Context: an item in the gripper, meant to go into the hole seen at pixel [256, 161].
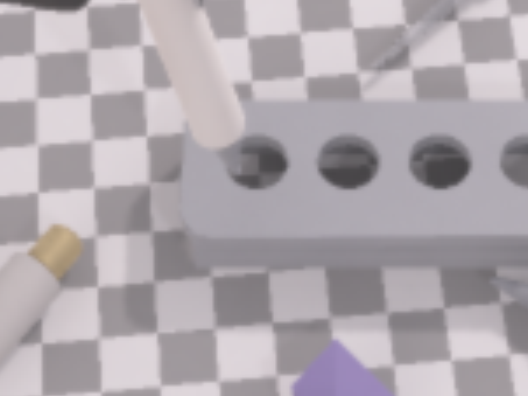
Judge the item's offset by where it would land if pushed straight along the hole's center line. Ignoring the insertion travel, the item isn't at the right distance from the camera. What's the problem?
It's too close to the camera.

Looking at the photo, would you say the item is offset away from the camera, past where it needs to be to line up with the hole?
No

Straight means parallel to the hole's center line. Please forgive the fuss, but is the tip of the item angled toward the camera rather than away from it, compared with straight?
Yes

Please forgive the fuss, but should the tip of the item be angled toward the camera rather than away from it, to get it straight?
No

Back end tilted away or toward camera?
away

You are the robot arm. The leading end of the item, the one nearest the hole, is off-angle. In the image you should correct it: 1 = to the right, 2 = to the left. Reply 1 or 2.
2

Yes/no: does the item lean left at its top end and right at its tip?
yes

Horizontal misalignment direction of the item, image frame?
left

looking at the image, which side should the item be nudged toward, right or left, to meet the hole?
right

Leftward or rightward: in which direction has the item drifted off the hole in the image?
Leftward
